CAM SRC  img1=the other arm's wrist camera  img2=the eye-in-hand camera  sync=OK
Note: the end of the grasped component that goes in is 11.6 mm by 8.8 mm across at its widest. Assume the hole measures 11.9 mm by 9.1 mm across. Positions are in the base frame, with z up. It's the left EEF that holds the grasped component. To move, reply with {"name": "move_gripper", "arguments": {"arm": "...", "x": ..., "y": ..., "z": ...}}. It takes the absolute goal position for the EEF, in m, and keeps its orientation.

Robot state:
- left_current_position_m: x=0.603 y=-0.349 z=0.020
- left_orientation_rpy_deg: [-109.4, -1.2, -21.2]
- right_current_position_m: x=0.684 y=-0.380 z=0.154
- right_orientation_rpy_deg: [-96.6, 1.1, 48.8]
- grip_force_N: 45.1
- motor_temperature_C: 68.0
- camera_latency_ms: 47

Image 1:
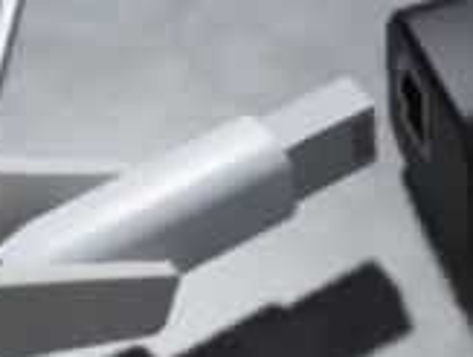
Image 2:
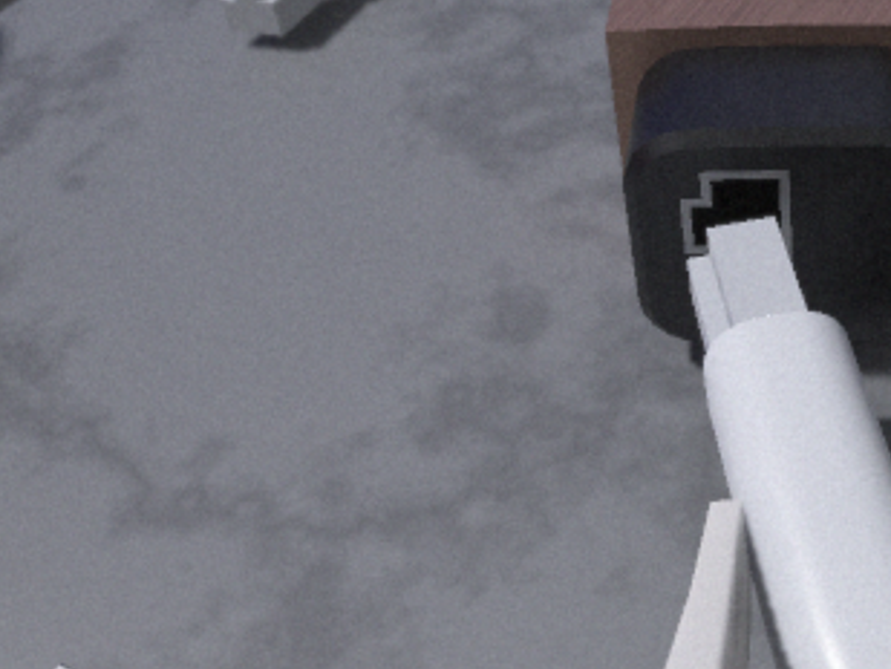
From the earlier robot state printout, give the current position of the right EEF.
x=0.684 y=-0.380 z=0.154
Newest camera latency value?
47 ms
